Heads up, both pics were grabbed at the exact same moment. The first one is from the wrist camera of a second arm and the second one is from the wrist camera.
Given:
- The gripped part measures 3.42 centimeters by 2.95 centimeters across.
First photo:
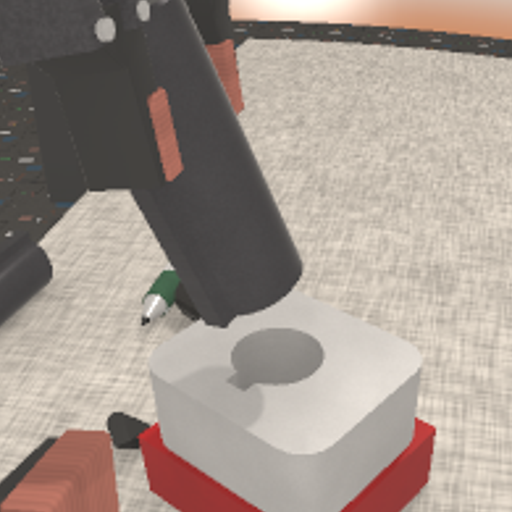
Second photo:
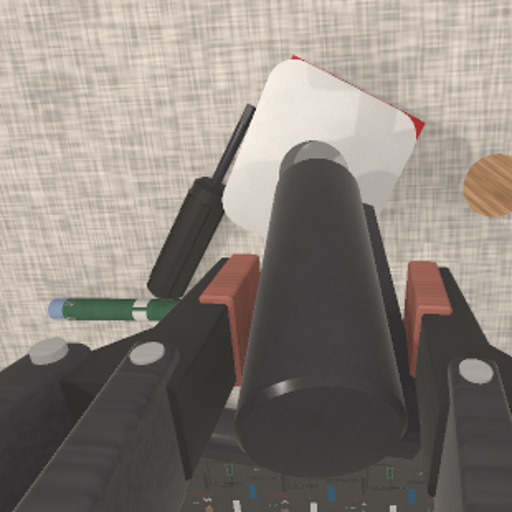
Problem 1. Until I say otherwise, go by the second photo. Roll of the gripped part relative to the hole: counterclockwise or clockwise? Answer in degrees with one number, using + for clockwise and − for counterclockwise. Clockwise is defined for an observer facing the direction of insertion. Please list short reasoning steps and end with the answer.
Across its tip, its midline runs from (273, 182) to (359, 210)
Matched to the hole, that would run from (274, 179) to (358, 213)
So it's rolled about 4° counterclockwise
Answer: -4

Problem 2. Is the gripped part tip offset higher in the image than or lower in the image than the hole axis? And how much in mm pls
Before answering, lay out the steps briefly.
Tip at (317, 197), hole at (314, 177)
Gap along the axis ≈ 29.5 mm
Pushed straight in, it lands at (327, 186)
Its miss has a component of 8.8 px down in the image
Scale that way ≈ 2.41 px/mm
Offset = 8.8 / 2.41 = 3.7 mm
Answer: lower, 3.7 mm

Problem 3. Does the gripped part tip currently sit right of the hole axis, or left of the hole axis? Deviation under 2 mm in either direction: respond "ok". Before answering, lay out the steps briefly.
Tip at (317, 197), hole at (314, 177)
Gap along the axis ≈ 29.5 mm
Pushed straight in, it lands at (327, 186)
Its miss has a component of 13.2 px right
Scale that way ≈ 2.38 px/mm
Offset = 13.2 / 2.38 = 5.5 mm
Answer: right

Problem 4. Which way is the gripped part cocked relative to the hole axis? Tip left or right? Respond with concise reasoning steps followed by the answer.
Tip at (317, 197)
50 mm back along its center line: (319, 290)
If it were straight, that would be at (287, 230)
The difference has a component of 27.8 px right
At about 4.19 px/mm, that's 27.8 / 4.19 = 6.6 mm
Its tail end leans asin(6.6 / 50) = 8° that way, so its tip points left
Answer: left

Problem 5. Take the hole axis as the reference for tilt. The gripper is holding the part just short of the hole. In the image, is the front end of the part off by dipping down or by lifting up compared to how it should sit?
up
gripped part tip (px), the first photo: (256, 284)
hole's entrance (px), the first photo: (277, 355)
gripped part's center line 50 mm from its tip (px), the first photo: (183, 138)
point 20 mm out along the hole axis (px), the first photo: (275, 302)
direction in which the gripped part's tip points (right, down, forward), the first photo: [0.32, 0.65, 0.69]
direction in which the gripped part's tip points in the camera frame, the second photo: [-0.07, -0.56, 0.82]
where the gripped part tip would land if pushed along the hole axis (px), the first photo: (261, 364)

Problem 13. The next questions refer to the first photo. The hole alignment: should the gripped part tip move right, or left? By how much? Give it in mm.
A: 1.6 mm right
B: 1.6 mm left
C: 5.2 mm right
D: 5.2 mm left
C

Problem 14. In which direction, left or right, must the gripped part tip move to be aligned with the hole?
right

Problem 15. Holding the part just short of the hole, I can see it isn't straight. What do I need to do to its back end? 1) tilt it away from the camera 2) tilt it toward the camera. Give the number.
1

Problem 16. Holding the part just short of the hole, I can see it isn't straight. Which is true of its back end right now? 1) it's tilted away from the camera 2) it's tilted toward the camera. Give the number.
2
